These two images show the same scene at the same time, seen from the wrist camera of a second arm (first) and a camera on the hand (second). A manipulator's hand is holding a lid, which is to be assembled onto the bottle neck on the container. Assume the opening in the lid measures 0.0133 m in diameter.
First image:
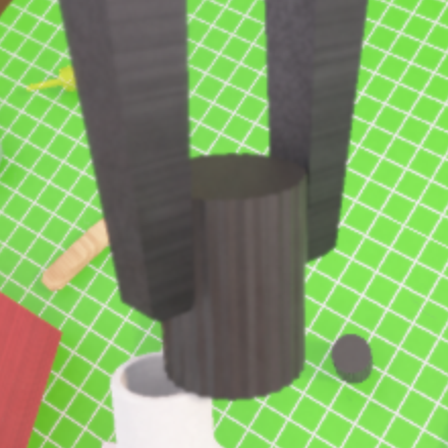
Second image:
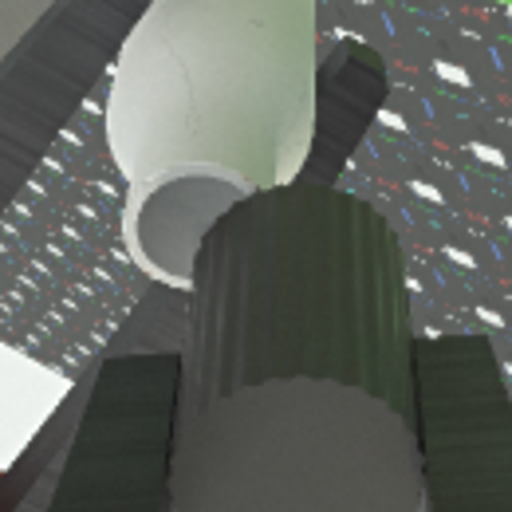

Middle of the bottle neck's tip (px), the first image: (160, 375)
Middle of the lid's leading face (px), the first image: (234, 362)
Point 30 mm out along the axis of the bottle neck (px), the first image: (144, 148)
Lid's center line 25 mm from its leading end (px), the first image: (228, 178)
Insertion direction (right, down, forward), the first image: [0.02, 0.92, 0.38]
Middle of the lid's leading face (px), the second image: (300, 274)
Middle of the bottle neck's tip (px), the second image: (198, 228)
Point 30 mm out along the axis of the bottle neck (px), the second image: (169, 475)
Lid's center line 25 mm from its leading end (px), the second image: (297, 478)
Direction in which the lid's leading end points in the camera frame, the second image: [-0.09, -0.36, 0.93]
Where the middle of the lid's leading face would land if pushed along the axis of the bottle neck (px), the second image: (300, 270)
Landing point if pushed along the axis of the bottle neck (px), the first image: (234, 366)
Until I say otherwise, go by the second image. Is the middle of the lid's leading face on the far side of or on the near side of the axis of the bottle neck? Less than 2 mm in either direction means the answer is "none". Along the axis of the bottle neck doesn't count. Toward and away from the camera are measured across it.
Far side
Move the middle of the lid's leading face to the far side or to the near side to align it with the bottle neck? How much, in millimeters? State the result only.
Near side, 3.9 mm
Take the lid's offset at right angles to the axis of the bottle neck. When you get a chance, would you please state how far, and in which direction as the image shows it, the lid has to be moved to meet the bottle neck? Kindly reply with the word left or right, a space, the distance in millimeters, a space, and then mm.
left 8.8 mm
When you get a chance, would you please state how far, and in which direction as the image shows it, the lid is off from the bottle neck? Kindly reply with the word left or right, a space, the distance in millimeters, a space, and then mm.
right 8.8 mm
